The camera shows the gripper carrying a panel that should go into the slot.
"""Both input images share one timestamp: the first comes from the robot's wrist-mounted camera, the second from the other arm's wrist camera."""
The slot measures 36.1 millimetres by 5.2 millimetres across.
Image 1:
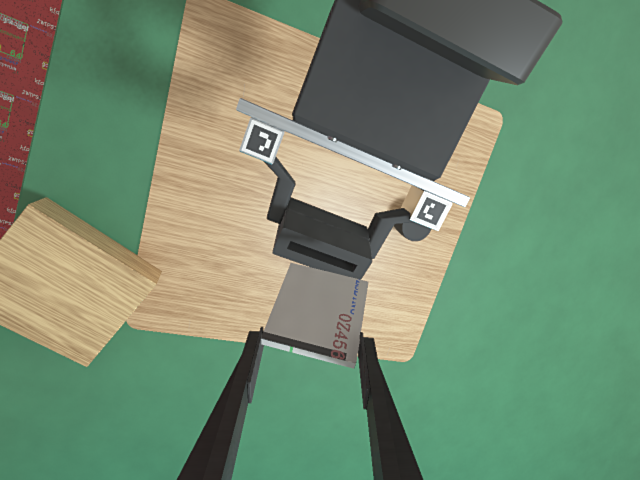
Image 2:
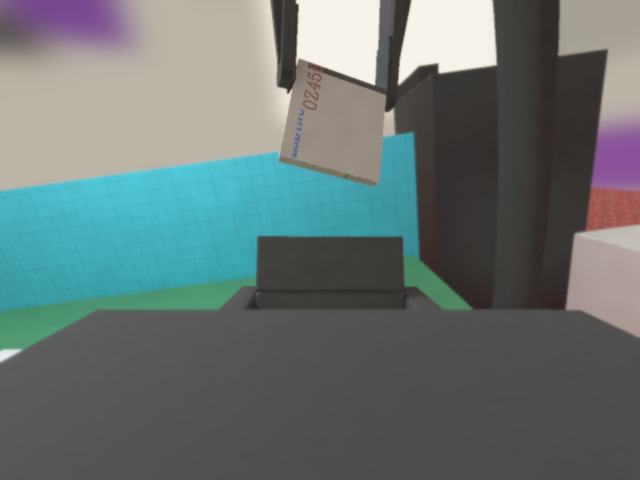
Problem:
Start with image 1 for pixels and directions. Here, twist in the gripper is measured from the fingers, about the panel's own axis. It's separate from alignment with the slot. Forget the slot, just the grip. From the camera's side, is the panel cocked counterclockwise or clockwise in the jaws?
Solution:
clockwise

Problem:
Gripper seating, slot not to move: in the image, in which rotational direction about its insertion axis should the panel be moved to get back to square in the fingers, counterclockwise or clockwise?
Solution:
Counterclockwise

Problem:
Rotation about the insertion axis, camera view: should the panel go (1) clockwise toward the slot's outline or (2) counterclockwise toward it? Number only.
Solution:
1

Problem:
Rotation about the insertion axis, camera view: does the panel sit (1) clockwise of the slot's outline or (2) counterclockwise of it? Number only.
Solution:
2

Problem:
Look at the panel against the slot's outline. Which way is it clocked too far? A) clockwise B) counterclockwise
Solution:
B

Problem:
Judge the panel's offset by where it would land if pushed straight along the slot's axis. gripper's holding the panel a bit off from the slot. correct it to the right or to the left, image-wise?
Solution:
to the left

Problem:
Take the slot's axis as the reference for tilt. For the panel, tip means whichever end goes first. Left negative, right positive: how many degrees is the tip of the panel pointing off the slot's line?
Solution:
10°

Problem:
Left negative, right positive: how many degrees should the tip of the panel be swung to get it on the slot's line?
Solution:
-10°

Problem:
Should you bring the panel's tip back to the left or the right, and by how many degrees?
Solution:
The left, 10°

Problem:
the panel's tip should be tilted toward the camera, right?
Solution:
no

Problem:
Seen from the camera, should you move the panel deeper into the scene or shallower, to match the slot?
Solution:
Deeper

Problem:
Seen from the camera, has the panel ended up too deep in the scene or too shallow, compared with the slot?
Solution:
Too shallow
